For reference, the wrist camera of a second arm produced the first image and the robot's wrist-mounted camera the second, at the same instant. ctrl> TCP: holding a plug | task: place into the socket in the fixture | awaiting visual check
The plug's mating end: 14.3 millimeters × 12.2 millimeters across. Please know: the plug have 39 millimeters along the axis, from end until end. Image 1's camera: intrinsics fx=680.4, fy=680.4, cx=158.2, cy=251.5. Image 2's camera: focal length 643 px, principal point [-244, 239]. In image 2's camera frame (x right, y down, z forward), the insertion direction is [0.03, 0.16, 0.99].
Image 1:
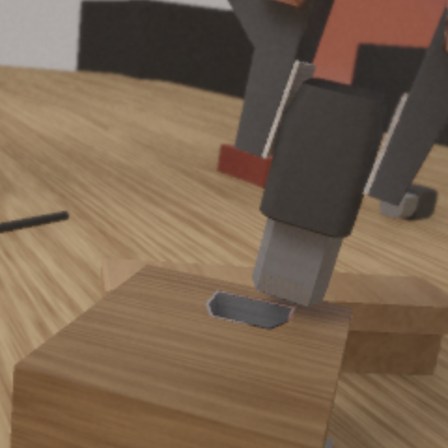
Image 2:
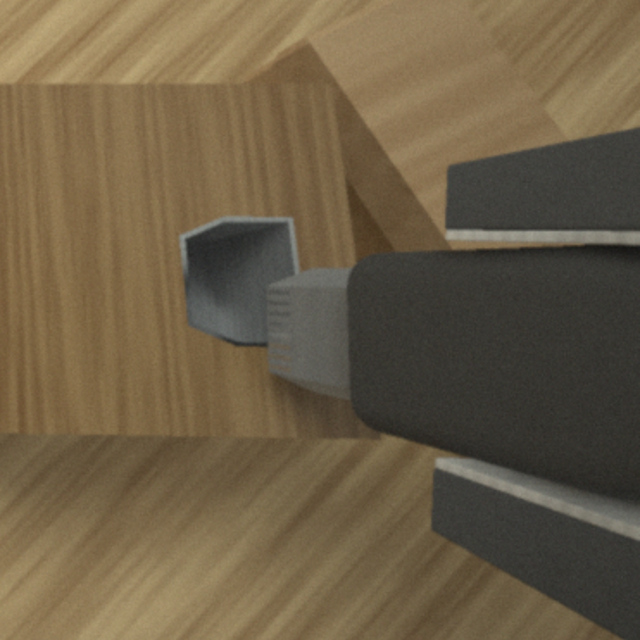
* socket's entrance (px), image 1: [247, 310]
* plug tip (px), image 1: [287, 287]
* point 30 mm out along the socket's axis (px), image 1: [271, 156]
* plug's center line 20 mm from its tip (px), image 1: [315, 191]
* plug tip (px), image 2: [323, 330]
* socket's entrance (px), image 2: [241, 280]
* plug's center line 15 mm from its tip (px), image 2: [447, 343]
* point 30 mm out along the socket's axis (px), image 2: [512, 242]
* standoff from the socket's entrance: 4 mm
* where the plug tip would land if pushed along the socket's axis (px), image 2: [293, 330]
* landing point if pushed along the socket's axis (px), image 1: [284, 308]
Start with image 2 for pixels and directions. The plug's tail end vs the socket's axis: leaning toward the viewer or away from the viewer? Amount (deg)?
toward, 5°
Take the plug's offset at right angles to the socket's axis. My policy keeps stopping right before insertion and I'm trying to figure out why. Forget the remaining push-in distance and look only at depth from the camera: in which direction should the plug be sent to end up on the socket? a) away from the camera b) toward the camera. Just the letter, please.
b
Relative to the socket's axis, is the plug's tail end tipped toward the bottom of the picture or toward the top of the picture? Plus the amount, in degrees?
down, 6°
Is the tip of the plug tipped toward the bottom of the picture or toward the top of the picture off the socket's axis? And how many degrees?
up, 6°
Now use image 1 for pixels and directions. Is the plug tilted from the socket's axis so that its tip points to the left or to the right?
left
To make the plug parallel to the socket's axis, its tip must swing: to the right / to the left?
right
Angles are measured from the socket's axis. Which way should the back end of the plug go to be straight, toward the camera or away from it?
Away from the camera, by 5°.
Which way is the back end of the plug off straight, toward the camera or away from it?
Toward the camera, by 5°.
